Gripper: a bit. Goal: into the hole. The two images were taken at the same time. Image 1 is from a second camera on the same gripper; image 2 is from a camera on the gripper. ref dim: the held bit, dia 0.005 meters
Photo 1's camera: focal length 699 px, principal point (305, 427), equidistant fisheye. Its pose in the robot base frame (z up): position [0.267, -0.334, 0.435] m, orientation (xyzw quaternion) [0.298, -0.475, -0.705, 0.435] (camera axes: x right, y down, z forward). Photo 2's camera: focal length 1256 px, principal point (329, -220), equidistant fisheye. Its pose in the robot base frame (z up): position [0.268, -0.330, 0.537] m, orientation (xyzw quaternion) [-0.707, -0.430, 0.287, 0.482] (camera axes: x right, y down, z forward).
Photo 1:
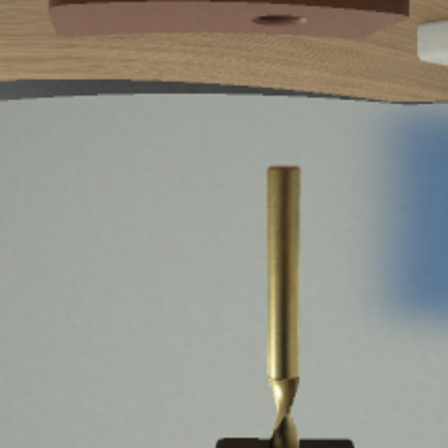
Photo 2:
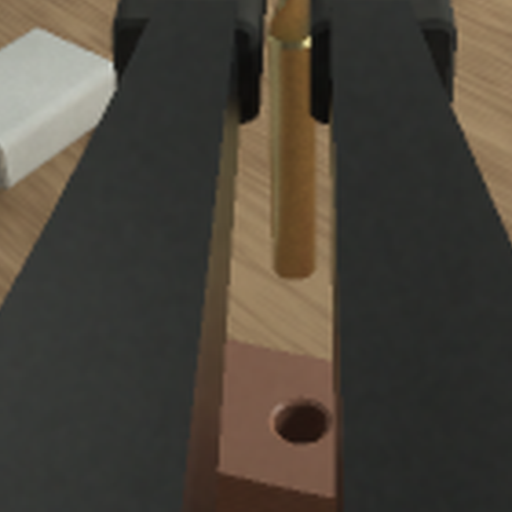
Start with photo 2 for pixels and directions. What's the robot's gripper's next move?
Move the bit 6 mm nearer to the camera. Then slide it straight in.
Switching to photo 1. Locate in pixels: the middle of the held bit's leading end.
(284, 166)
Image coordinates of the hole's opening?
(279, 20)
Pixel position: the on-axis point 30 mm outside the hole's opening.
(278, 229)
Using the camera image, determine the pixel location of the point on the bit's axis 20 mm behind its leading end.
(283, 297)
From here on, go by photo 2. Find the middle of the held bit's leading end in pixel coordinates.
(294, 268)
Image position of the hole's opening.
(300, 420)
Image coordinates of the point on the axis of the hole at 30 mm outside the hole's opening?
(299, 245)
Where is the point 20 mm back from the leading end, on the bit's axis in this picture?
(292, 132)
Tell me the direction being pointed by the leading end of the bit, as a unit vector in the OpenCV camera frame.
[-0.01, 0.93, 0.37]
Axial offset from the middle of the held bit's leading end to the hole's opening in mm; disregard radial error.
21 mm
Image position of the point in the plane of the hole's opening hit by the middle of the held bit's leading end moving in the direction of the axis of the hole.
(295, 386)
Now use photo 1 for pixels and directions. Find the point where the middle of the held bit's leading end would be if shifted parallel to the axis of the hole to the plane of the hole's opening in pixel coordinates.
(284, 28)
